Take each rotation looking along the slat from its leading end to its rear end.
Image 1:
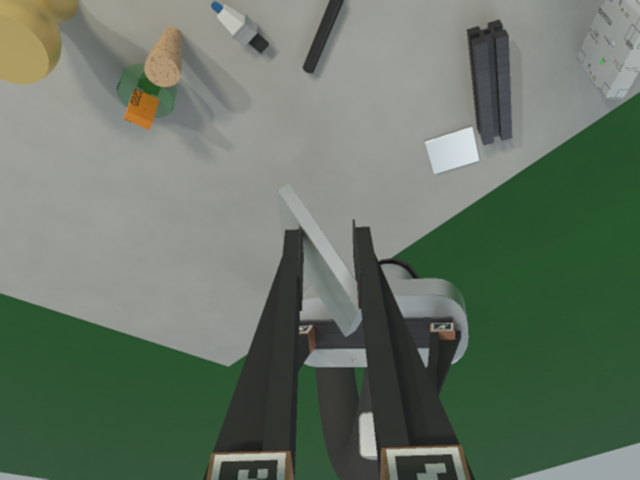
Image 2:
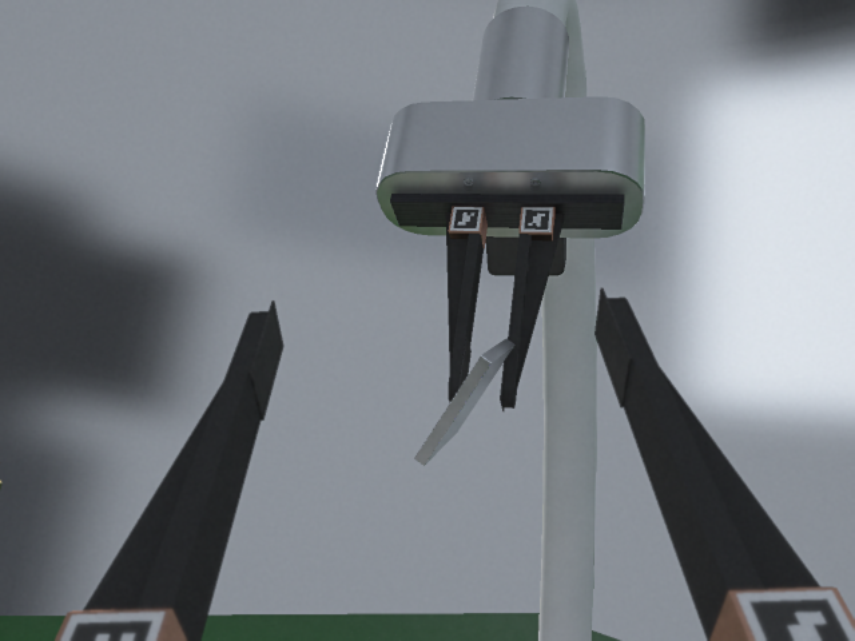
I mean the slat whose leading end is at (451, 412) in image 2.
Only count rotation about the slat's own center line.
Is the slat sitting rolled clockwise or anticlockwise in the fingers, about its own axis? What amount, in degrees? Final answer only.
31 degrees clockwise
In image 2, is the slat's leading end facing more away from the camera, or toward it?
toward
